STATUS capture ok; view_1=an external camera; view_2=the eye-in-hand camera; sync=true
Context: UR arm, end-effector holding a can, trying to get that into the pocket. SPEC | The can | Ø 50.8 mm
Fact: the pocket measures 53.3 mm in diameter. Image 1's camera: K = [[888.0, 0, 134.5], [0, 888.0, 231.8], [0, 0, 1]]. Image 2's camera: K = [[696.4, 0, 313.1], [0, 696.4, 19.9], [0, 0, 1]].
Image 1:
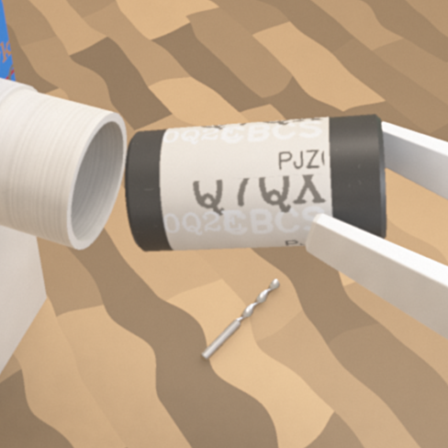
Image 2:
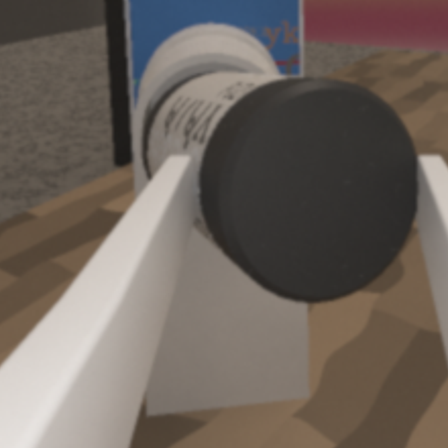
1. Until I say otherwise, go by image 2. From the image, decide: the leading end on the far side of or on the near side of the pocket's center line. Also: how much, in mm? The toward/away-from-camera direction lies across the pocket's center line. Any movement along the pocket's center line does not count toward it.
near side, 1 mm
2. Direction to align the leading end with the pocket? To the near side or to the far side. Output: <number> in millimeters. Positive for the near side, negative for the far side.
-1
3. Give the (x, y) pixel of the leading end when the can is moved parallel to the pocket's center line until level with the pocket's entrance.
(211,127)
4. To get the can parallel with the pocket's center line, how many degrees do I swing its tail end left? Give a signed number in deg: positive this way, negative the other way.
15
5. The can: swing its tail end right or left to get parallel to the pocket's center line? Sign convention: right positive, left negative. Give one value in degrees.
-15
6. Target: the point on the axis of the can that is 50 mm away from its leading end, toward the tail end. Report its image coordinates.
(258,161)
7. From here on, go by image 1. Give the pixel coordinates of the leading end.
(138,191)
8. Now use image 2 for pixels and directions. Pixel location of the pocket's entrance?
(212,130)
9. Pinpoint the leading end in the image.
(212,142)
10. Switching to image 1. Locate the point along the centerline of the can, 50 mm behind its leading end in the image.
(257,185)
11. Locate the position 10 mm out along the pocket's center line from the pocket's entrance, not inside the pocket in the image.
(119,187)
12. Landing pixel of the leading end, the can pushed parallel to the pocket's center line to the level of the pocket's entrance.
(98,180)
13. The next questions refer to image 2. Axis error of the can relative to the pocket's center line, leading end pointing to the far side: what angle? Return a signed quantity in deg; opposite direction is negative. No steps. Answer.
11
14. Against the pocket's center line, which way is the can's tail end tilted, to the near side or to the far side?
near side
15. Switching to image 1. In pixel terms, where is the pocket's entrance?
(98,181)
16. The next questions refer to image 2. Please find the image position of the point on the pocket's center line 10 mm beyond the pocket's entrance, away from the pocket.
(212,138)
